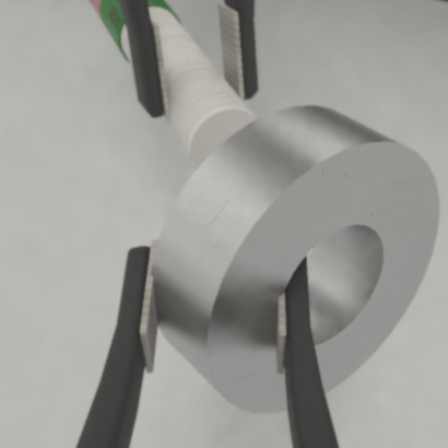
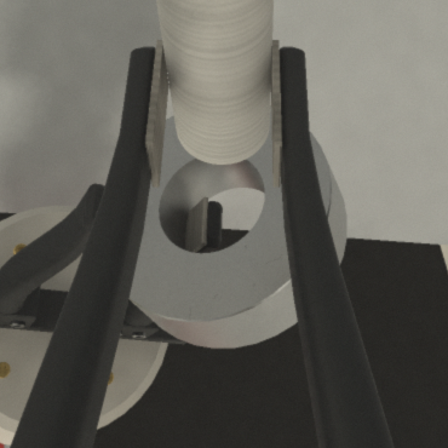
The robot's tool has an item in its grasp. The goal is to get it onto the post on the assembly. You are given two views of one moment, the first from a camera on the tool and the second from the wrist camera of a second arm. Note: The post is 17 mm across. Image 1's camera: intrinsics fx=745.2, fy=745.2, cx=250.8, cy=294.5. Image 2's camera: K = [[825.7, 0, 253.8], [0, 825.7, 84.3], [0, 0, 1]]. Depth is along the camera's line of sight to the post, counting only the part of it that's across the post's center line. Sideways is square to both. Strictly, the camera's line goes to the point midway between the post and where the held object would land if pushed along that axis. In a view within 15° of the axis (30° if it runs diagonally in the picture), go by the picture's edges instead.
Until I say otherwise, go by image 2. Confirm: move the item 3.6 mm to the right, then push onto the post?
No. Swing the item's tail end 16° to the left and 4° further from the camera, pivoting on its leading end. Then make that move, and push it straight on.
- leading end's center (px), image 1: (271, 243)
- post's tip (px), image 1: (227, 145)
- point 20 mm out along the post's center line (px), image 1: (261, 193)
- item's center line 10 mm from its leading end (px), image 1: (307, 268)
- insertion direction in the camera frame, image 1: [-0.36, -0.62, 0.70]
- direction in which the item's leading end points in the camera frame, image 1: [-0.61, -0.50, 0.62]
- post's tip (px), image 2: (222, 123)
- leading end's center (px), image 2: (211, 201)
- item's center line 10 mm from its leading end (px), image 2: (225, 221)
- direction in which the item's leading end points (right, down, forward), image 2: [-0.28, -0.56, -0.78]
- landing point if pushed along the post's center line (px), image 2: (202, 117)
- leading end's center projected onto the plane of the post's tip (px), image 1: (211, 153)
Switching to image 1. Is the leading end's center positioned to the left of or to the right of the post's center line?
left
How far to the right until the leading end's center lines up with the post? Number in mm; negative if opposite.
3.8
